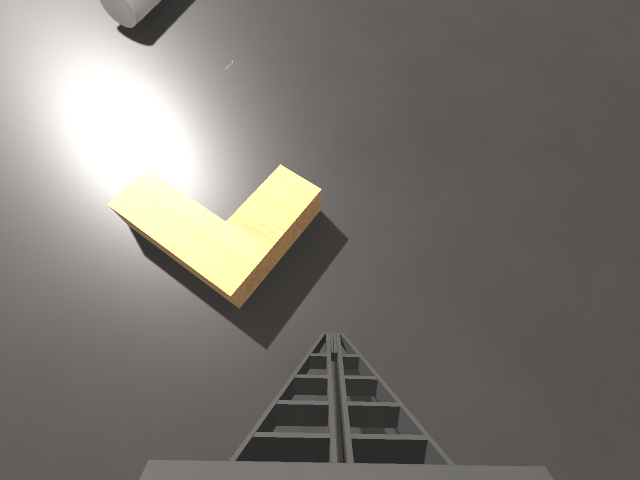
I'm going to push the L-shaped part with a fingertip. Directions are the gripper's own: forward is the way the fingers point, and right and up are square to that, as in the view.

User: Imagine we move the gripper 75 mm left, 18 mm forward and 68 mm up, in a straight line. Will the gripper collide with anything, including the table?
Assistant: No
